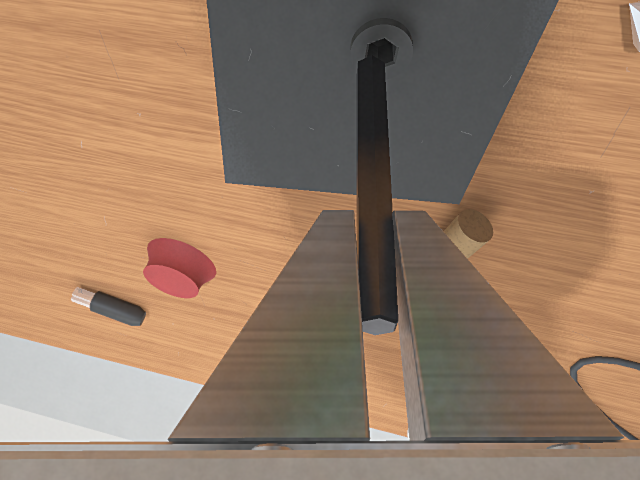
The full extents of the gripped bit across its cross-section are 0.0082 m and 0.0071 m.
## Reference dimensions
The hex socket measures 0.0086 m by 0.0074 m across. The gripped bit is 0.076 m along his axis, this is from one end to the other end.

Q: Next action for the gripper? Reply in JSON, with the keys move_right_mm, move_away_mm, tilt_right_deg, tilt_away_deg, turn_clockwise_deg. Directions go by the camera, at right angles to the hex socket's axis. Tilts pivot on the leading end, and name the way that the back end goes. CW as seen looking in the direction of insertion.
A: {"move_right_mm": 3.1, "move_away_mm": -1.4, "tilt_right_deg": 0, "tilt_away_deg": -1, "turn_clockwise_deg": 4}
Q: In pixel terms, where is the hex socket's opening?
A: (381, 53)
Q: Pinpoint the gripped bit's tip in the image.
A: (370, 67)
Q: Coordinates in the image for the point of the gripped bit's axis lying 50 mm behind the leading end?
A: (374, 213)
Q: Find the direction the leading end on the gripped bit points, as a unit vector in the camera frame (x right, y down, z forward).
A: [0.04, -0.82, 0.58]
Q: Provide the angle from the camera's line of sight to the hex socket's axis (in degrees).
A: 33 deg
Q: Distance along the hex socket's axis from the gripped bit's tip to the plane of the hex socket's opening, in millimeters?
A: 3.7 mm
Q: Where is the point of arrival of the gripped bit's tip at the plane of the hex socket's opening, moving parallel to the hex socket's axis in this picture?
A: (370, 59)
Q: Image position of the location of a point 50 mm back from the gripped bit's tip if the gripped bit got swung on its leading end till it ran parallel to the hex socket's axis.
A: (374, 211)
